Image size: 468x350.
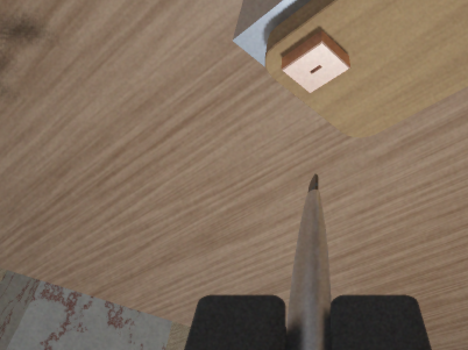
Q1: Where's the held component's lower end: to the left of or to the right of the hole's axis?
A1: Left
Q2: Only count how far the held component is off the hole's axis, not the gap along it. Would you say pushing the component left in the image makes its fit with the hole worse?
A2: Yes
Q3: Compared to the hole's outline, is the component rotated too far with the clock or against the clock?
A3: against
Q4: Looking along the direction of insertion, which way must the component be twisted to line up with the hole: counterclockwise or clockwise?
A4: clockwise
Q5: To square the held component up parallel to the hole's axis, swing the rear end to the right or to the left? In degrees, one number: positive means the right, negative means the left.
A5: 1.7
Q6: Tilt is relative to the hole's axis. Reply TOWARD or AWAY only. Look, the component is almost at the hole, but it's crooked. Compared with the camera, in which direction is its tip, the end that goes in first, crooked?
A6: AWAY
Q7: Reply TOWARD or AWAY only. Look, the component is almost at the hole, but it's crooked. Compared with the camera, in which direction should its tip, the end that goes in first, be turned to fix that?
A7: TOWARD
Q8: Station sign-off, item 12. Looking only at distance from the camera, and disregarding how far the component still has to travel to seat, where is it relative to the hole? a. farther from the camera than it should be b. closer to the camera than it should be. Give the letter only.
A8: b
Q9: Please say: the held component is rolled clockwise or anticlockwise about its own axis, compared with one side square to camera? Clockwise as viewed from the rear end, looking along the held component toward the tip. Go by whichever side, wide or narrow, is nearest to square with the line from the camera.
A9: Clockwise
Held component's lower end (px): [313, 177]
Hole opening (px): [315, 69]
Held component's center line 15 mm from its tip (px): [311, 243]
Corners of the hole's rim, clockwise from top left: [309, 71], [319, 65], [322, 67], [311, 73]
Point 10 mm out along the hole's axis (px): [316, 92]
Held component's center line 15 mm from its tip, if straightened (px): [314, 257]
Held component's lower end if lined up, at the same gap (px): [319, 201]
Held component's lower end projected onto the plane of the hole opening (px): [311, 46]
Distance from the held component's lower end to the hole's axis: 9 mm
